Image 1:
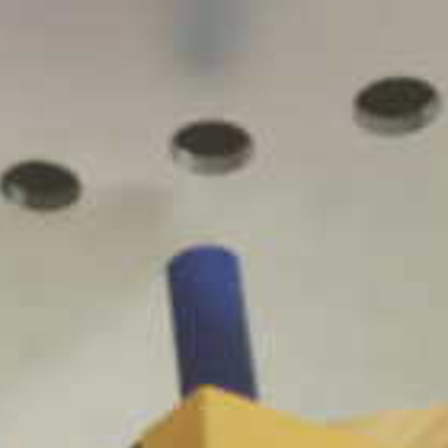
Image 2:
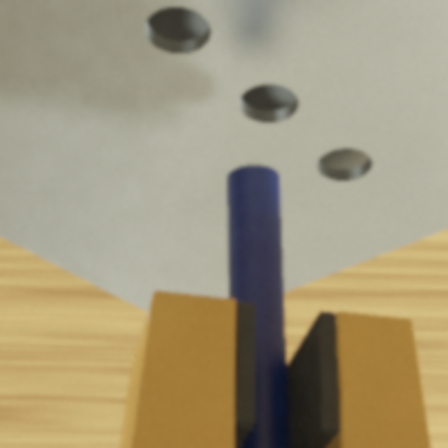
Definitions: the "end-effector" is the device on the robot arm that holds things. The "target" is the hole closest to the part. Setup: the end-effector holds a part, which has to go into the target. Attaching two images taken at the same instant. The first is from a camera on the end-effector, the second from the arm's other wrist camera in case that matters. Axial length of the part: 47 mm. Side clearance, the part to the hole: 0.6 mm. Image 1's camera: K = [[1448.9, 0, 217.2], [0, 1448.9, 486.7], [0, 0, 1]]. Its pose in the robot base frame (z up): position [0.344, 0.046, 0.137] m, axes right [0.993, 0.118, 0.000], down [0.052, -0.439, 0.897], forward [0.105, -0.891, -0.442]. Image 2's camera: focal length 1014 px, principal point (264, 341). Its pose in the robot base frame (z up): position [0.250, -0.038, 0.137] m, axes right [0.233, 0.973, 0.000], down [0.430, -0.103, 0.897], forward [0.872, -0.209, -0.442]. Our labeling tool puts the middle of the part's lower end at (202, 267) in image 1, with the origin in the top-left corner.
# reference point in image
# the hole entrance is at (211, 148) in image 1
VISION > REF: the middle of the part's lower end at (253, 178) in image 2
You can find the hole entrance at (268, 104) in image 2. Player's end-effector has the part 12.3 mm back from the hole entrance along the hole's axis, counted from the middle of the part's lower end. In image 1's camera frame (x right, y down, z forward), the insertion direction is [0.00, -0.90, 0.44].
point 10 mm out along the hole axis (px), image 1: (211, 234)
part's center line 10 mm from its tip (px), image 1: (214, 360)
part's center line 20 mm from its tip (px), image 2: (257, 321)
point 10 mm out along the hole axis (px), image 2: (268, 164)
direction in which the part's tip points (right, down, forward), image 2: [-0.03, -0.94, 0.34]
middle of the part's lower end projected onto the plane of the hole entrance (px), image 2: (253, 103)
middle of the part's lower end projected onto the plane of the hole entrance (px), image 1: (203, 161)
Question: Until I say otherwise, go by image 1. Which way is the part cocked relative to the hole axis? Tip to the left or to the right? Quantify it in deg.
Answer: left, 6 deg
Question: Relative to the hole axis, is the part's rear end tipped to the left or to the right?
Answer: right
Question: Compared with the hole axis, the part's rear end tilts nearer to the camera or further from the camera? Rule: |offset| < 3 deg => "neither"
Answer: neither
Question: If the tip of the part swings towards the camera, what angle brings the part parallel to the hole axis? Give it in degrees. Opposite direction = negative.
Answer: -1
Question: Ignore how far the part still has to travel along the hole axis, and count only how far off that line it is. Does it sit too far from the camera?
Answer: Yes.
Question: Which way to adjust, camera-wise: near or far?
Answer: Near.
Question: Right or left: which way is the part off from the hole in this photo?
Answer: It's off to the left.
